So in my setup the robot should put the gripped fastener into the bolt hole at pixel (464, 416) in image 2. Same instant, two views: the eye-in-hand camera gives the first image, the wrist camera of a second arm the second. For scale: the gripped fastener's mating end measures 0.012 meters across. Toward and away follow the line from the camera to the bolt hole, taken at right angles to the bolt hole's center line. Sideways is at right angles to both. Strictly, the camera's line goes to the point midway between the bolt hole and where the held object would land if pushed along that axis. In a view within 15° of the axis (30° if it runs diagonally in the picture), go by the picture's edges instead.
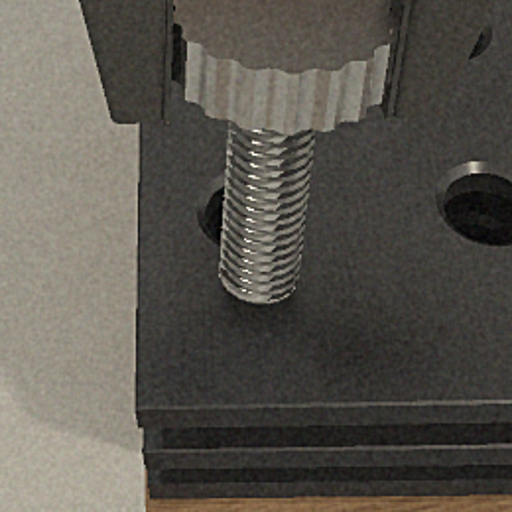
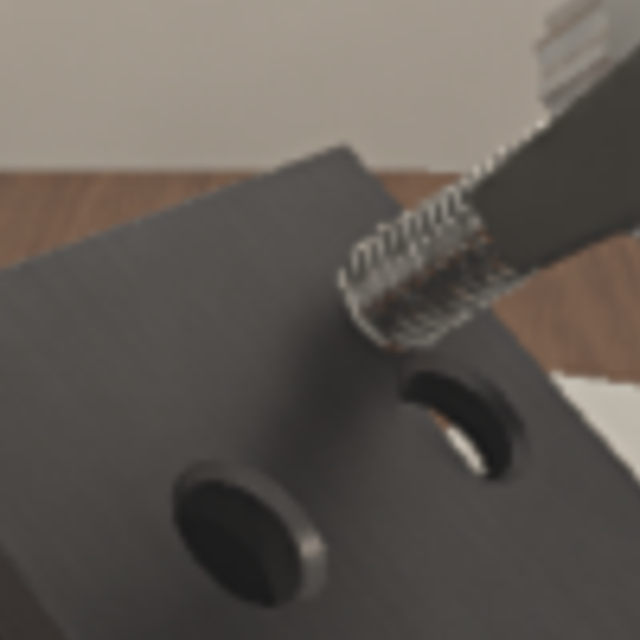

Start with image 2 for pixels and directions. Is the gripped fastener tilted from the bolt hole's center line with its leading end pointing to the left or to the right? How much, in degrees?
12.5° left

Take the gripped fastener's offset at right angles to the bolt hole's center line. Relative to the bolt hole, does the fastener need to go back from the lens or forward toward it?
Forward toward the lens, 2.0 mm.

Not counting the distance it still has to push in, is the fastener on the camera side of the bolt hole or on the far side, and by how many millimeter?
On the far side, 2.0 mm.

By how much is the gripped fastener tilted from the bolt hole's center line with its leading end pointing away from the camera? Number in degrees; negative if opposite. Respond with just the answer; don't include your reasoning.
7.2

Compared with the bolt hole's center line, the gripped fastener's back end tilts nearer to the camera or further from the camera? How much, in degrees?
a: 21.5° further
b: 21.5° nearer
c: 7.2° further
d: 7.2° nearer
d
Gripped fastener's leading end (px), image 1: (258, 277)
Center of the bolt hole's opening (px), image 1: (247, 209)
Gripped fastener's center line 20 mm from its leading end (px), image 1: (267, 172)
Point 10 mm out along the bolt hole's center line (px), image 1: (246, 172)
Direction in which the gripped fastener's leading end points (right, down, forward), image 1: [0.00, 0.84, 0.54]
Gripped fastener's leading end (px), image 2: (383, 300)
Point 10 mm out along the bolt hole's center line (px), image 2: (522, 353)
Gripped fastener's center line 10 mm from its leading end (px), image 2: (449, 257)
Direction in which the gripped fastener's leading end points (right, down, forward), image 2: [-0.64, 0.50, 0.58]
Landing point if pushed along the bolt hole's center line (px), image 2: (370, 315)
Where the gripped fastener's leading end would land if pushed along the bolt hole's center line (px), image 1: (258, 285)
